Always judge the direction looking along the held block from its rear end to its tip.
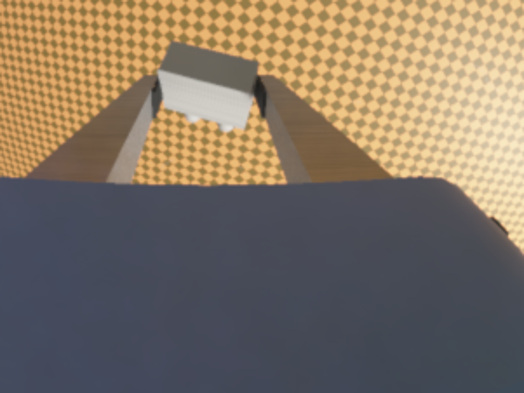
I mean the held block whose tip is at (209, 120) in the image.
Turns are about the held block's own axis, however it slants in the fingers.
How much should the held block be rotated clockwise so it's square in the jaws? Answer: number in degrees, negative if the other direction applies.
-18
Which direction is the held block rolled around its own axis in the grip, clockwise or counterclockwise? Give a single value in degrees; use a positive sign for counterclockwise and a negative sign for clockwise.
-18
